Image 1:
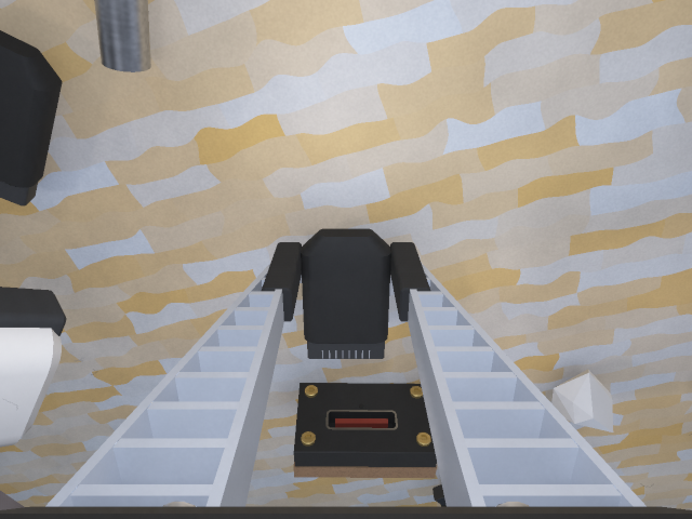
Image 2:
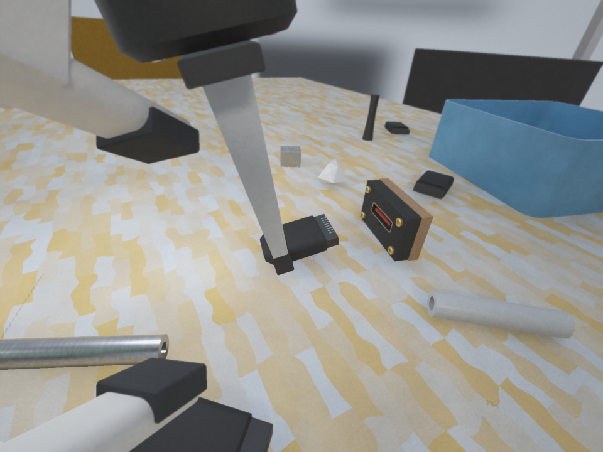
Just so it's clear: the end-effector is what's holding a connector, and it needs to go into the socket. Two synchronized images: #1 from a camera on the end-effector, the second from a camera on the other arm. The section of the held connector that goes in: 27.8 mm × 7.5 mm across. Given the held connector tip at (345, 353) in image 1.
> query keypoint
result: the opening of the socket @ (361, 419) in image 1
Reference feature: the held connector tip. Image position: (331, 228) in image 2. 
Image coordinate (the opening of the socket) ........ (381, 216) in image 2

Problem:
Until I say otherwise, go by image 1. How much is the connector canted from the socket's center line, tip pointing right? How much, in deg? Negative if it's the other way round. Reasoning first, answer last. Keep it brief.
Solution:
Tip at (345, 353)
30 mm back along its center line: (345, 280)
If it were straight, that would be at (347, 292)
The difference has a component of 2.9 px left
At about 2.97 px/mm, that's 2.9 / 2.97 = 1.0 mm
Its rear end leans asin(1.0 / 30) = 2° that way, so its tip points right
=> 2
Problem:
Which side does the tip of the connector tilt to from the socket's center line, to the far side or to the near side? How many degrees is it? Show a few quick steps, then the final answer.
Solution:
If it were straight, the connector would be seen about 41° from end-on
It's seen about 55° from end-on
Its rear end leans 55 - 41 = 14° to the far side, so its tip points to the near side
=> Near side, 14 degrees
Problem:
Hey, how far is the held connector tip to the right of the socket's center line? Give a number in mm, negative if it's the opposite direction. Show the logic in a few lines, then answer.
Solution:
Tip at (345, 353), socket at (361, 419)
Gap along the axis ≈ 40.6 mm
Pushed straight in, it lands at (344, 418)
Its miss has a component of 17.8 px left
Scale that way ≈ 2.39 px/mm
Offset = 17.8 / 2.39 = 7.4 mm
=> -7.4
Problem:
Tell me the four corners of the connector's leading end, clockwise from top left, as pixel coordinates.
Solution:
(308, 347), (383, 347), (384, 359), (307, 359)
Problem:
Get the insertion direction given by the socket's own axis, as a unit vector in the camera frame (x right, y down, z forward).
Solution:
[-0.02, 0.79, 0.61]
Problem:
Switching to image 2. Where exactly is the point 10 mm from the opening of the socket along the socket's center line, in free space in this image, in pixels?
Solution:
(368, 217)
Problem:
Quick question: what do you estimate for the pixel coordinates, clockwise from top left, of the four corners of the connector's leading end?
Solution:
(323, 213), (338, 236), (339, 245), (325, 221)
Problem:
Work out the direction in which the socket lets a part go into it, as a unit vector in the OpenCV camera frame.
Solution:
[0.97, -0.09, 0.23]
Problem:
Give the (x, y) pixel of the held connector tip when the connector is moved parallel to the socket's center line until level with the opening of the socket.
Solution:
(386, 222)
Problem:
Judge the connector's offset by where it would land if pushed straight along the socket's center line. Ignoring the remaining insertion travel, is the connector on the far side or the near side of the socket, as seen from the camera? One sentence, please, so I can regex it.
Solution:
It is on the near side.
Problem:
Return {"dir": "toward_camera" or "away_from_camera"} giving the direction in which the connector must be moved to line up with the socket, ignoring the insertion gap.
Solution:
{"dir": "away_from_camera"}
